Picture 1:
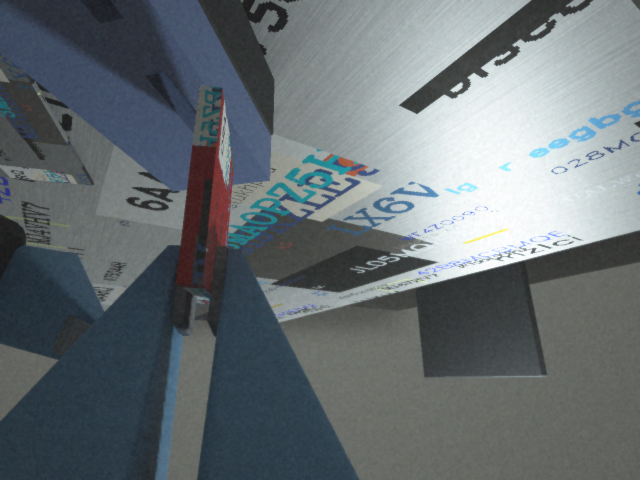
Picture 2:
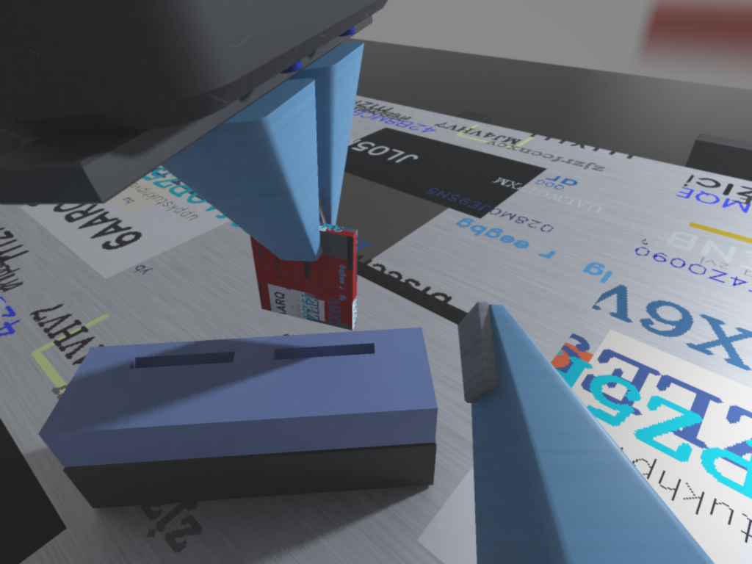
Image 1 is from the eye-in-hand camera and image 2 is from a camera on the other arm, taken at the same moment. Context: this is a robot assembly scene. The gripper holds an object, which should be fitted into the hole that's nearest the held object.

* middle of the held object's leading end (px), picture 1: (220, 131)
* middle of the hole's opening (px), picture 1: (194, 122)
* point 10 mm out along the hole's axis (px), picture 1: (190, 156)
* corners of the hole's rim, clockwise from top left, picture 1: (144, 75), (165, 72), (230, 155), (214, 157)
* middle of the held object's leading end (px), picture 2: (308, 315)
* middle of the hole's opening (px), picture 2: (324, 351)
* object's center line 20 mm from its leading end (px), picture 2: (305, 271)
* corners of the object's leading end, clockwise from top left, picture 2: (267, 301), (356, 322), (352, 331), (261, 309)
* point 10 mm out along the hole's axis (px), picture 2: (321, 329)
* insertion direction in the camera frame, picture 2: [0.03, 0.80, 0.60]
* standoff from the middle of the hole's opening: 7.8 mm
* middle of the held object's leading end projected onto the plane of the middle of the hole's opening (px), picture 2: (311, 332)
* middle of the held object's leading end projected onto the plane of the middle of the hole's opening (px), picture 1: (222, 103)

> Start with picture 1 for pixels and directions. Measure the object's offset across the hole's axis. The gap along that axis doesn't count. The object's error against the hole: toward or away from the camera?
Toward

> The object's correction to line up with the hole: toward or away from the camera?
Away

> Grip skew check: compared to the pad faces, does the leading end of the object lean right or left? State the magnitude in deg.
0°

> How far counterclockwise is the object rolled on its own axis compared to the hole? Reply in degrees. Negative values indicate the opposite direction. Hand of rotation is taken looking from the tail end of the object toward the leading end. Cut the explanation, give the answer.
-19

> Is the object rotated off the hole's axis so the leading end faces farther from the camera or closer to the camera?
closer

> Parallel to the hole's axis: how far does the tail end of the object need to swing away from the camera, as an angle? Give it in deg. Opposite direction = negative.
-5

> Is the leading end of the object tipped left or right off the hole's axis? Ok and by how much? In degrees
right, 1°
